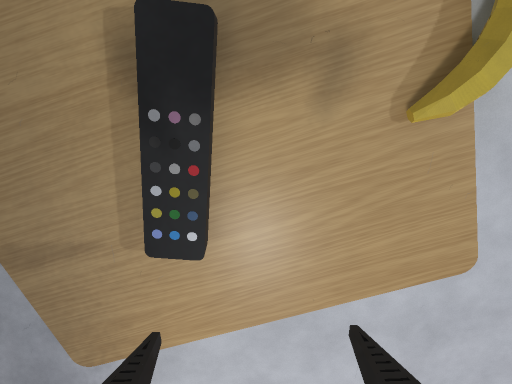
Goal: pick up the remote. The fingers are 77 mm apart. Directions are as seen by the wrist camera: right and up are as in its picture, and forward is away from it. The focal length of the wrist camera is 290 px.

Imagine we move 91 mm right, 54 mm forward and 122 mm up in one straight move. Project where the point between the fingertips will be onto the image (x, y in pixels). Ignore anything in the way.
(408, 83)

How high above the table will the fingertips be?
13 mm

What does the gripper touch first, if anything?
The banana
